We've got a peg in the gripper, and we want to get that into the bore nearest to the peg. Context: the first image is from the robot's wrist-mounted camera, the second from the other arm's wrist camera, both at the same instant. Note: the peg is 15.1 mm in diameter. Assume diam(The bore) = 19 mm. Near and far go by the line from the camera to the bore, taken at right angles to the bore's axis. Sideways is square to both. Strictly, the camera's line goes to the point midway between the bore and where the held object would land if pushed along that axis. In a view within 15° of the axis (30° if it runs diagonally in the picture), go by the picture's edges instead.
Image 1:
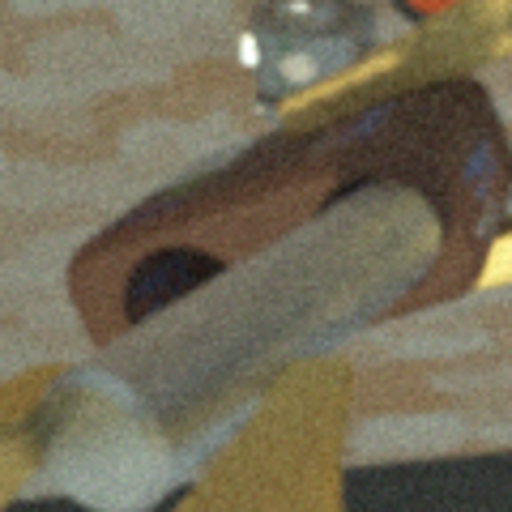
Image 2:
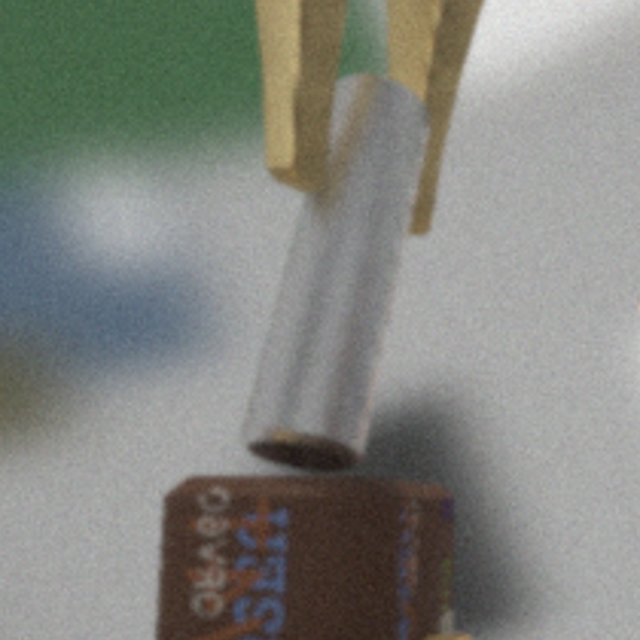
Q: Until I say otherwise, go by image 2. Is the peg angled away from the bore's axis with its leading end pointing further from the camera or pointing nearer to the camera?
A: nearer
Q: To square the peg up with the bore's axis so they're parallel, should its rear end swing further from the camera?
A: no
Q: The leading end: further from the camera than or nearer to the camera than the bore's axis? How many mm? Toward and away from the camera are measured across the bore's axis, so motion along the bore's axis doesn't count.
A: 4.5 mm nearer
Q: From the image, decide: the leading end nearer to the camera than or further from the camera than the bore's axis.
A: nearer
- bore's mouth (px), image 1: [375, 238]
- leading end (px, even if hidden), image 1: [395, 229]
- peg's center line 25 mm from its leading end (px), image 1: [297, 301]
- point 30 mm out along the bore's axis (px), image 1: [315, 331]
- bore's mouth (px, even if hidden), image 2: [303, 479]
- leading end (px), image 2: [300, 457]
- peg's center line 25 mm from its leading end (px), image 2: [339, 289]
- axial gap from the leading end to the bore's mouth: 2.7 mm
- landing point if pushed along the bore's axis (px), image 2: [299, 477]
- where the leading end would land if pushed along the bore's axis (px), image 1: [399, 223]
